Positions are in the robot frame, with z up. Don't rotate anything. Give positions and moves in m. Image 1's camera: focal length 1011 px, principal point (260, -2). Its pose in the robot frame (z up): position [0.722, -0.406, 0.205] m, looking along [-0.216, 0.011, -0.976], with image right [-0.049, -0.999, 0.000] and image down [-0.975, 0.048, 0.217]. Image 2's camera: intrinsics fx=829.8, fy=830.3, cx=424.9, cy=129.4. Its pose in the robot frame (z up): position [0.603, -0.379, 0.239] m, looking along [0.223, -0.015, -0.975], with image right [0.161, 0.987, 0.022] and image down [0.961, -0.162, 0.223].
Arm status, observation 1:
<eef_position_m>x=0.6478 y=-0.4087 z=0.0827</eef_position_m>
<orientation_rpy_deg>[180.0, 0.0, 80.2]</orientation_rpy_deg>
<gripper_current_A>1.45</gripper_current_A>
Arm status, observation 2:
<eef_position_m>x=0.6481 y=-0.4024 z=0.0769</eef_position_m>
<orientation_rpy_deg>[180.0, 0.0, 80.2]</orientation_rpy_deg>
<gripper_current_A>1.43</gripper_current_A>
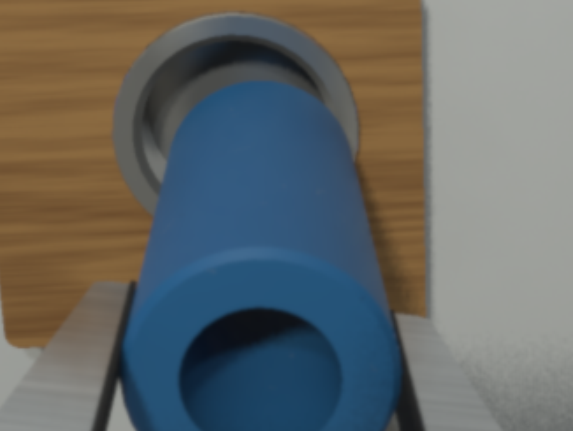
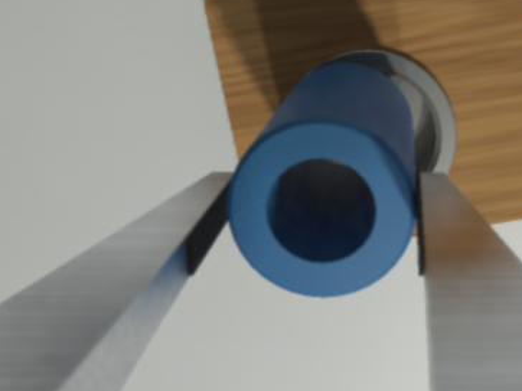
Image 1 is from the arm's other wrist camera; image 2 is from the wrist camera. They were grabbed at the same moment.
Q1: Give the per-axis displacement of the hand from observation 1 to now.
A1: x=0.0003 y=0.0063 z=-0.0058
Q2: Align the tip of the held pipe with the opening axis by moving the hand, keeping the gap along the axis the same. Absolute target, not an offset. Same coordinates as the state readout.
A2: x=0.6530 y=-0.3978 z=0.0769
